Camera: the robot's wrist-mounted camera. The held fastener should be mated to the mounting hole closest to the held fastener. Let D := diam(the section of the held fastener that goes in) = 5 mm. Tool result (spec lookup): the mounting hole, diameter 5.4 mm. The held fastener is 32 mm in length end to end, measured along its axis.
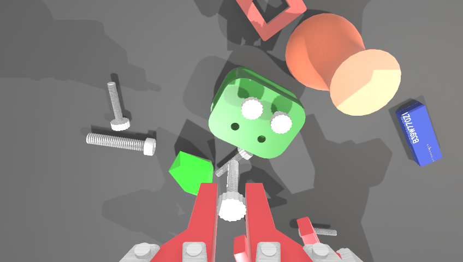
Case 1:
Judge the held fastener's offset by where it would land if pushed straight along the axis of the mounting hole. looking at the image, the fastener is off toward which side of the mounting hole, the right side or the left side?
the left side

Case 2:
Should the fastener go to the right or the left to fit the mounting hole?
It should go to the right.

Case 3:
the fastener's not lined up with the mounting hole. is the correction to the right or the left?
to the right

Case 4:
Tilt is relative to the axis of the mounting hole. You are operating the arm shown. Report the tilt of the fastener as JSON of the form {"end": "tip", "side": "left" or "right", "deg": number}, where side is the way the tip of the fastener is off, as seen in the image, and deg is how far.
{"end": "tip", "side": "right", "deg": 2}

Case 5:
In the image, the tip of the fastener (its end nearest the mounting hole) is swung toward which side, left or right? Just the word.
right
